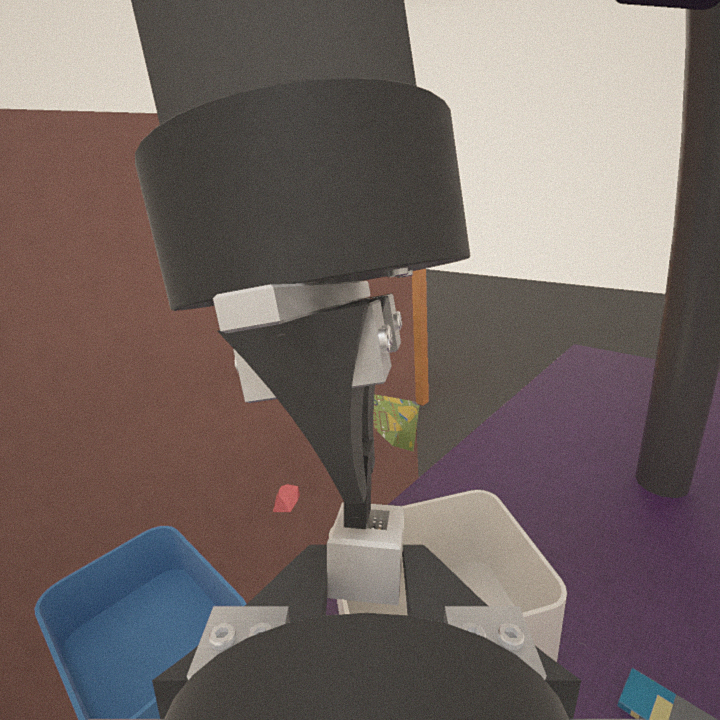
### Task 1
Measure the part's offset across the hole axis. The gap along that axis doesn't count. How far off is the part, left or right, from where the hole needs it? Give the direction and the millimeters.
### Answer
6 mm left
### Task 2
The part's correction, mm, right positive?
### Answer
6 mm
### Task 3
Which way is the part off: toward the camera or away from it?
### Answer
Toward the camera, 4 mm.
